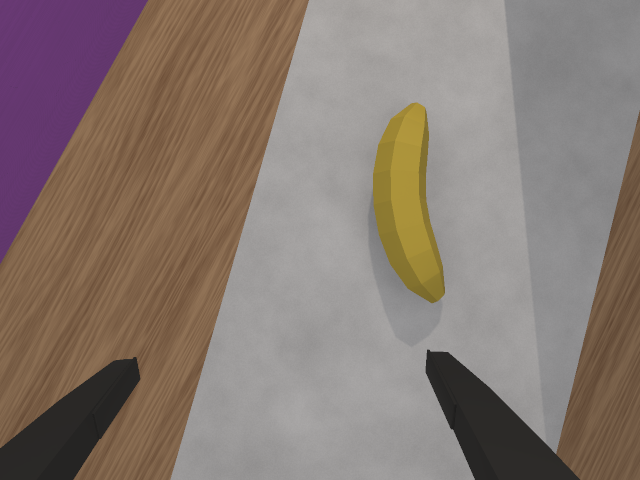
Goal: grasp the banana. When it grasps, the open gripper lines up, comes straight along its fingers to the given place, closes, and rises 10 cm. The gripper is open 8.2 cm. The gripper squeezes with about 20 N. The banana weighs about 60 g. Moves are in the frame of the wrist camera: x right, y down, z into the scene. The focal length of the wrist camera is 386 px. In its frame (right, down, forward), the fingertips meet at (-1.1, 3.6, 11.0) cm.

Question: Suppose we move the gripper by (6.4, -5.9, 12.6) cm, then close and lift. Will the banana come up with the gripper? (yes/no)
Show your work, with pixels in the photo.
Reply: Open fingertips: (340, 202) and (473, 199)
Their height above the table: 1.1 cm
Way in: clear.
The fingers overlap it by 1.9 cm from their tips.
Width at the pads: 3.2 cm
Once gripped, the pads press on it about 5° from head-on.
Weight: about 60 g
Center of mass: (406, 201)
The pads can hold that.
Answer: yes
